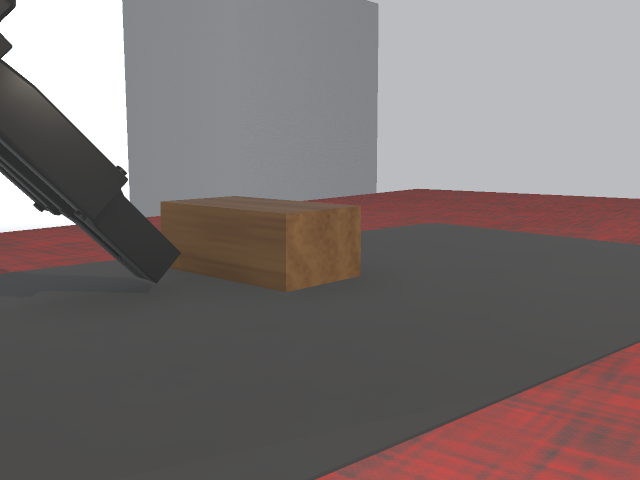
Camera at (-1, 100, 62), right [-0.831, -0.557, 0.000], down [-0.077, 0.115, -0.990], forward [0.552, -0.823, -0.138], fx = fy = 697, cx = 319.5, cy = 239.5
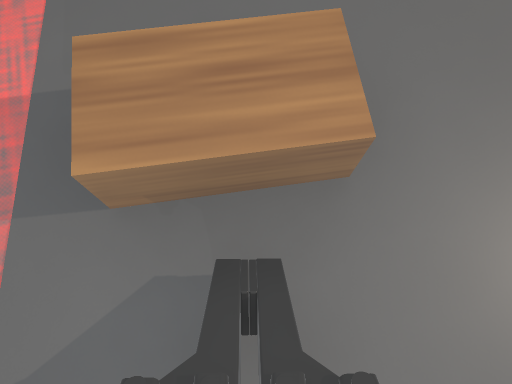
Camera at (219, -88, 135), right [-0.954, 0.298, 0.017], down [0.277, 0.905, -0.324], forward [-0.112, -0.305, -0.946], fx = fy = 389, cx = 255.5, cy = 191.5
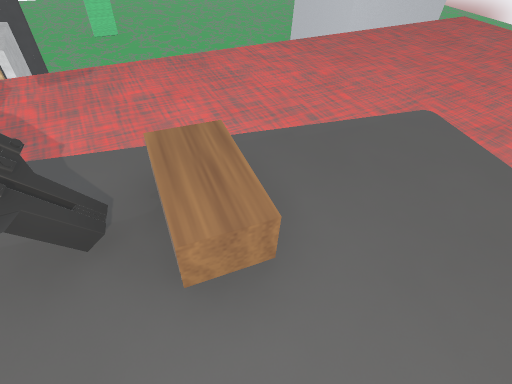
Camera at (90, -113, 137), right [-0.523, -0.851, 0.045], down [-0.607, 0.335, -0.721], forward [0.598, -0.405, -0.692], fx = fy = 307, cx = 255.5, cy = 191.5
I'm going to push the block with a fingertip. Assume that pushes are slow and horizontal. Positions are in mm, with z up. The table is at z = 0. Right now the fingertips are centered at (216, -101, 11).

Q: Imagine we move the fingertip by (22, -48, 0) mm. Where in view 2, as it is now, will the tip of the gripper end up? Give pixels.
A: (146, 163)

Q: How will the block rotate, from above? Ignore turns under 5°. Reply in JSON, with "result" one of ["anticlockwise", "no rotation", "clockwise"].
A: {"result": "clockwise"}

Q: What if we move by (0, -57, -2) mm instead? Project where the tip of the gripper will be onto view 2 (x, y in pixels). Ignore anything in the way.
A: (202, 128)

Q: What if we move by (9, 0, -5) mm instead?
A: (222, 289)
